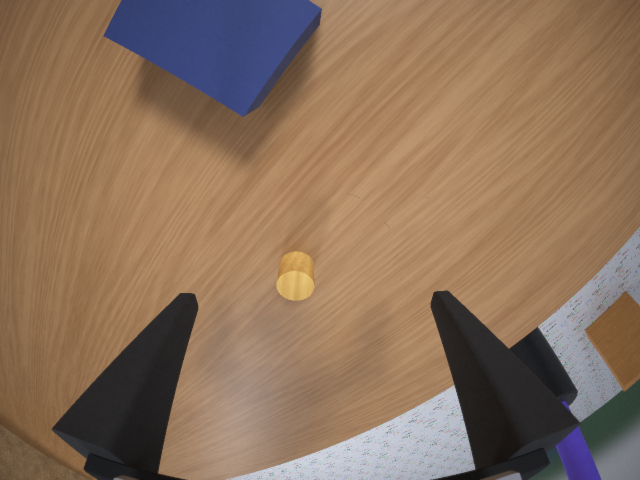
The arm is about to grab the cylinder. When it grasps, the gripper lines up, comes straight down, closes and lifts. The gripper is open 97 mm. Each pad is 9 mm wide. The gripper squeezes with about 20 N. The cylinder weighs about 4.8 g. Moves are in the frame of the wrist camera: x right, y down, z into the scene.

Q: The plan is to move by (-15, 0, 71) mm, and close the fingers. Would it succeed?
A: Yes
